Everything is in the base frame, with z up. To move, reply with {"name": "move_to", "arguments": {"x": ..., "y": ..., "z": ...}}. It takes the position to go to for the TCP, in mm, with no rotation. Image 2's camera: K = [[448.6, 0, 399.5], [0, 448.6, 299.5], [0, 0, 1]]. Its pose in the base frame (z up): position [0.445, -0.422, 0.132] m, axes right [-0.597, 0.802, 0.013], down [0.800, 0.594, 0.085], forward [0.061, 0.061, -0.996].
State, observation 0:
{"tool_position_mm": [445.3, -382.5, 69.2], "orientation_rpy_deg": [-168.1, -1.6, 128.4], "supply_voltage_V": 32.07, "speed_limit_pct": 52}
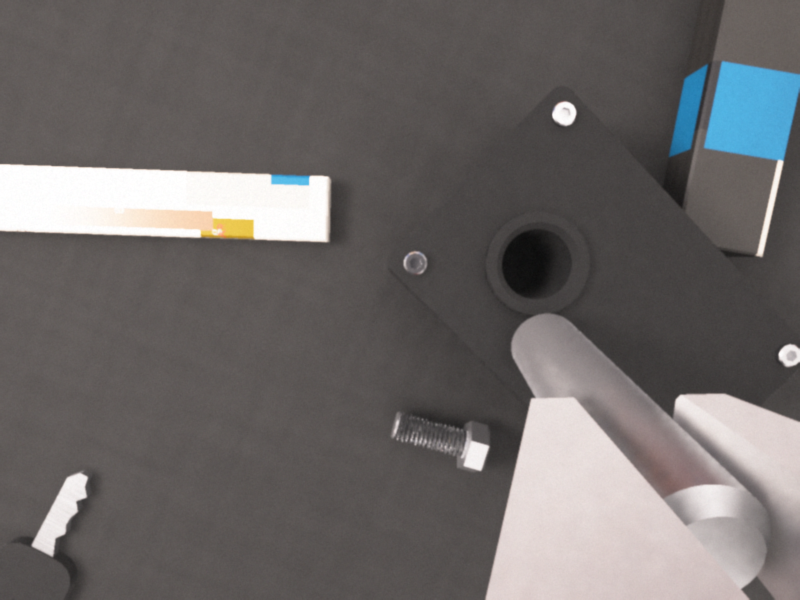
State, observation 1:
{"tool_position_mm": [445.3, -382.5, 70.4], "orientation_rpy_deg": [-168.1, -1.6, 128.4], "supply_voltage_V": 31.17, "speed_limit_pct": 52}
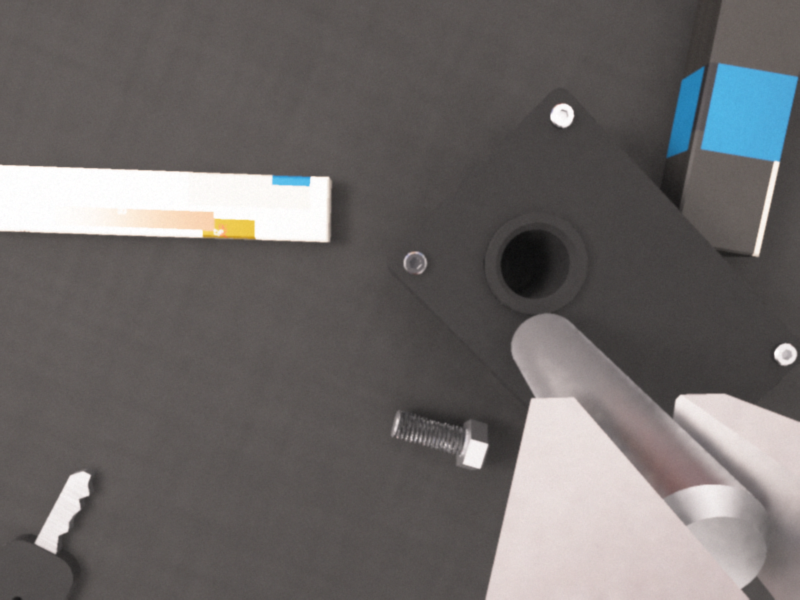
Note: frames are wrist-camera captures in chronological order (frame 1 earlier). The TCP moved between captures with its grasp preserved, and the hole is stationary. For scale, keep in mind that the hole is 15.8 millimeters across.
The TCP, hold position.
{"name": "move_to", "arguments": {"x": 445.3, "y": -382.5, "z": 70.4}}
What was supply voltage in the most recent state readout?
31.17 V
